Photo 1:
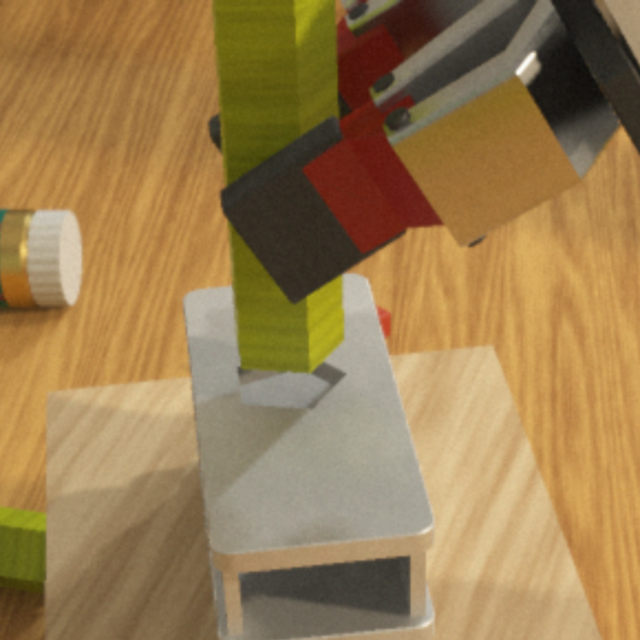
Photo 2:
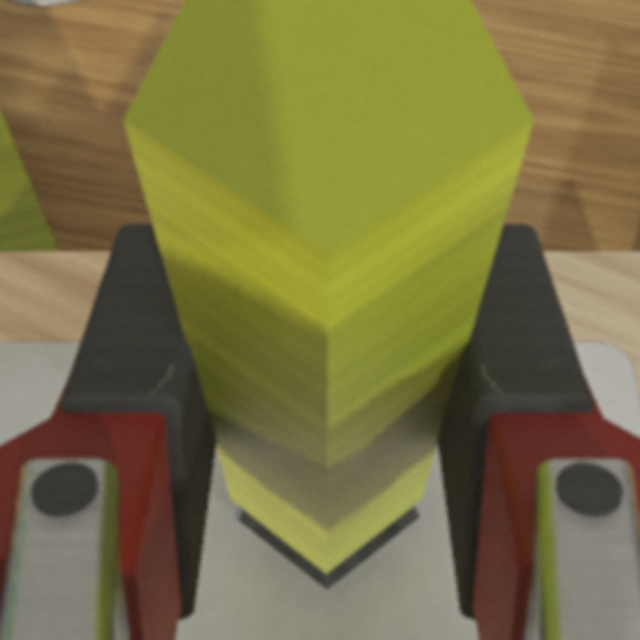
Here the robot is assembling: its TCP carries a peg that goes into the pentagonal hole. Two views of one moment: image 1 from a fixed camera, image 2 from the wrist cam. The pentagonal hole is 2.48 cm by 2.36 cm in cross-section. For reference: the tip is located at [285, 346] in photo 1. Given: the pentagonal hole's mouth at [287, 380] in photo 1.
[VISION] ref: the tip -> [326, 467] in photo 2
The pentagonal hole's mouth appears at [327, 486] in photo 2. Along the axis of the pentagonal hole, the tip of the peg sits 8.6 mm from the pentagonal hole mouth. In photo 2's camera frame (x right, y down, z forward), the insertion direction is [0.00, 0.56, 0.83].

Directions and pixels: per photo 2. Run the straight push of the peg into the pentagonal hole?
Yes. It's lined up and straight, so slide it straight in.
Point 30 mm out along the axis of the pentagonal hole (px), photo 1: [280, 255]
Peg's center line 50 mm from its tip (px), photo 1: [274, 124]
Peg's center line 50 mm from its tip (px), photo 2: [327, 309]
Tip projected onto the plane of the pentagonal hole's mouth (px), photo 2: [326, 486]
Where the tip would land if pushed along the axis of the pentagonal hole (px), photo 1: [287, 380]
